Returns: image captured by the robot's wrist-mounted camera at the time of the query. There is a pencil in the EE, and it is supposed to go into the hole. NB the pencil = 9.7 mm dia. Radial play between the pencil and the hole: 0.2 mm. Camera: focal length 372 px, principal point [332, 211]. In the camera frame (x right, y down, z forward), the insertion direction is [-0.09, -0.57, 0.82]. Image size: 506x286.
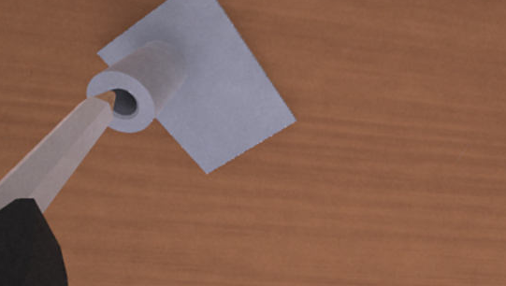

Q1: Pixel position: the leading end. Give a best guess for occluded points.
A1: [115, 90]
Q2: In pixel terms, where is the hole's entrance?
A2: [121, 103]
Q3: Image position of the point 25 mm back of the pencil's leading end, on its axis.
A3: [92, 115]
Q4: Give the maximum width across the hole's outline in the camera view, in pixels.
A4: 33
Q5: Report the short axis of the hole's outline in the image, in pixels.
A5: 24
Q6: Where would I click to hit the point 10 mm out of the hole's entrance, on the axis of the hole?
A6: [110, 113]
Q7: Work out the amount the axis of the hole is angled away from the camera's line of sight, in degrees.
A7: 29
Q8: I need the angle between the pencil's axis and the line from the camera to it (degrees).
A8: 24
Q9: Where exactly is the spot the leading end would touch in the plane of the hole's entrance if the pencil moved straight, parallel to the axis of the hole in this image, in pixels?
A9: [115, 89]
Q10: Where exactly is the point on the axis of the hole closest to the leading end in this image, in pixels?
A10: [120, 103]
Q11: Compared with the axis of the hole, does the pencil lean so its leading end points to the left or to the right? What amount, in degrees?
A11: 6 degrees left
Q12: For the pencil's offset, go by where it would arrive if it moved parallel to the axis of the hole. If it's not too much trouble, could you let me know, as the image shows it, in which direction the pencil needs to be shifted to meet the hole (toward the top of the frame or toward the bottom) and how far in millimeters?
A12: Toward the bottom of the frame, 5 mm
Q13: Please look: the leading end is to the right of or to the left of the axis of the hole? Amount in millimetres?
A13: 0 mm
